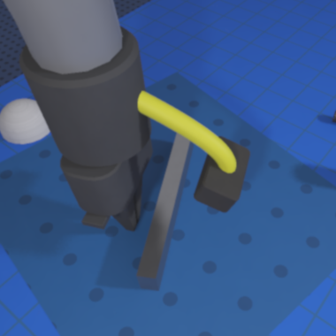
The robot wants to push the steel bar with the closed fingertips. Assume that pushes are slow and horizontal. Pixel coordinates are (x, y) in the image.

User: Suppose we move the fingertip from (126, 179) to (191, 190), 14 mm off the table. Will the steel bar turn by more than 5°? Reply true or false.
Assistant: true
